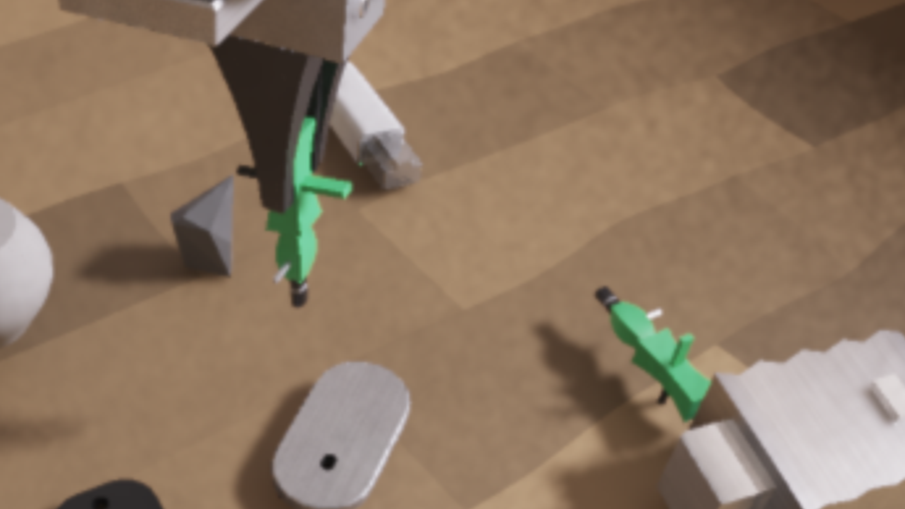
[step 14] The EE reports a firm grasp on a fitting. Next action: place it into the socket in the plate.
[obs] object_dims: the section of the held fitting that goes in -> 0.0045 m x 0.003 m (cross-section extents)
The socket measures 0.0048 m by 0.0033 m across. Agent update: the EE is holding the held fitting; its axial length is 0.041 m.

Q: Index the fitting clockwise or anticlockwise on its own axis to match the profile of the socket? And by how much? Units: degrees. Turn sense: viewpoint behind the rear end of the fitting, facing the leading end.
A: Can't tell exactly from this view: probably between 28 deg clockwise and 9 deg anticlockwise. A closer look or another angle would help.

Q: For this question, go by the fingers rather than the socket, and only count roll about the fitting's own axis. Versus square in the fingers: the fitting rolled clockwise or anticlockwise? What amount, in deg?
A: Unclear from this view: probably between 23 deg clockwise and 14 deg anticlockwise. I'd look again from closer, or from another side.

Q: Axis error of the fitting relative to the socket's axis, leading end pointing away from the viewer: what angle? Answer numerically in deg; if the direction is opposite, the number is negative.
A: -7

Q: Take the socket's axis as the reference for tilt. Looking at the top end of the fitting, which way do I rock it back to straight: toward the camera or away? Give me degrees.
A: Toward the camera, 7°

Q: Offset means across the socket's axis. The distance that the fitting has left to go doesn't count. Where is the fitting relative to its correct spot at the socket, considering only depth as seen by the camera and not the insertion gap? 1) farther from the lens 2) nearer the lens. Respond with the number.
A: 1

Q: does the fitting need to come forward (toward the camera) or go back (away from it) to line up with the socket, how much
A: forward, 20 mm

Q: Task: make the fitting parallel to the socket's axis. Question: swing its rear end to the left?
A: no

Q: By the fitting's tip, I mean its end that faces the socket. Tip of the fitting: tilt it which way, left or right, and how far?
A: 6° to the left

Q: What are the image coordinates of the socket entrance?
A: (328, 461)

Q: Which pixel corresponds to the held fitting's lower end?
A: (299, 301)

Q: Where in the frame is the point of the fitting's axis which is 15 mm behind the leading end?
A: (295, 242)

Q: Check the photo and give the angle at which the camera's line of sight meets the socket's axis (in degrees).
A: 37

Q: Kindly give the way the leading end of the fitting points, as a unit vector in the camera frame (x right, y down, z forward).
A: [0.07, 0.73, 0.68]

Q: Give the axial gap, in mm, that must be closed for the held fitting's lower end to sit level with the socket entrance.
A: 28 mm

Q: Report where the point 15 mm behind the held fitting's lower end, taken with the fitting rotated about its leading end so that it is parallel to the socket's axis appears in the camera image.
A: (302, 248)

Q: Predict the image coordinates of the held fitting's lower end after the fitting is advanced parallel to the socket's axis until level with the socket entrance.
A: (295, 390)

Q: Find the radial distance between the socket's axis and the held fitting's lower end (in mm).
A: 21
